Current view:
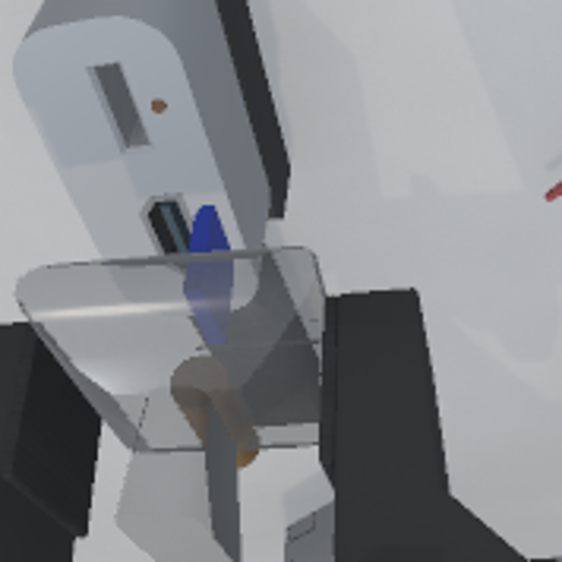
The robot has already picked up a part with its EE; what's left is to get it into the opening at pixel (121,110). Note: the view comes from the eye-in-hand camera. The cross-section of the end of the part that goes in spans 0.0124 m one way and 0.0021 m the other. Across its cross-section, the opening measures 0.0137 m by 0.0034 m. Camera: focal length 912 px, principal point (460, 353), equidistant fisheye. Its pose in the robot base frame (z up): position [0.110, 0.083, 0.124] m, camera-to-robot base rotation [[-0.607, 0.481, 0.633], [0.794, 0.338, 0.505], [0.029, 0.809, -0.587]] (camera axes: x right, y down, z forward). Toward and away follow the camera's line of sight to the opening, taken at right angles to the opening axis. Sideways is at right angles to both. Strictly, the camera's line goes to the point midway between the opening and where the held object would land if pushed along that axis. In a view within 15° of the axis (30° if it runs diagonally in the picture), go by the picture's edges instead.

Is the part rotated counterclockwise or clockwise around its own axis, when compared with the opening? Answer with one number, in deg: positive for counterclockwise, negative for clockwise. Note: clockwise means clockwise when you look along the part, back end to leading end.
-2.4

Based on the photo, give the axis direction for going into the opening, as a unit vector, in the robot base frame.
[0.00, 0.00, -1.00]
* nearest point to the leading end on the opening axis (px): (101, 165)
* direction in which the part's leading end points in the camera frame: [-0.04, -0.86, 0.51]

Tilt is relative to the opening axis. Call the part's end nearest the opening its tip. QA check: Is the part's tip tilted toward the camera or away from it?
The tip is tilted 4.7° toward the camera.

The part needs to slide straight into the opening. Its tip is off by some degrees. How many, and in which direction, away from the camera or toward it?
4.7 degrees, toward the camera.

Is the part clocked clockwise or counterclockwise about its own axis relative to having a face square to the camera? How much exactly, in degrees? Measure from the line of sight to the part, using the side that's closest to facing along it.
counterclockwise, 18.6°
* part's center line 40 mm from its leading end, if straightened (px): (168, 519)
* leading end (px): (217, 229)

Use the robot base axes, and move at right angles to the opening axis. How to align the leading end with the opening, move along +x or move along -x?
-x

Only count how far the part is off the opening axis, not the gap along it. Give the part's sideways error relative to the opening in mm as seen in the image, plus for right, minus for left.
+16.0 mm

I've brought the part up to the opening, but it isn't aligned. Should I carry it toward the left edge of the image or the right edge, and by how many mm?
The left edge, 16.0 mm

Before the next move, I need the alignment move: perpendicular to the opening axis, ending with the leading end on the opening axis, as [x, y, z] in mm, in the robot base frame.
[-2.3, -16.9, 0.0]

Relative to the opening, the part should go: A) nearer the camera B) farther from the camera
A

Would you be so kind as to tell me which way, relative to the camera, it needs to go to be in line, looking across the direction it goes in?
Toward the camera

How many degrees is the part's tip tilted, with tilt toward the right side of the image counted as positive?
-3.1°

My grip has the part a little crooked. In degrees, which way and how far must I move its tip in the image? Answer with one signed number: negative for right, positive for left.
-3.1°
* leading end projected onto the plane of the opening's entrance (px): (228, 173)
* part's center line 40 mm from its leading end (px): (184, 533)
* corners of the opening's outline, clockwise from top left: (92, 70), (117, 66), (149, 148), (125, 151)
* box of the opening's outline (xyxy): [92, 66, 149, 151]
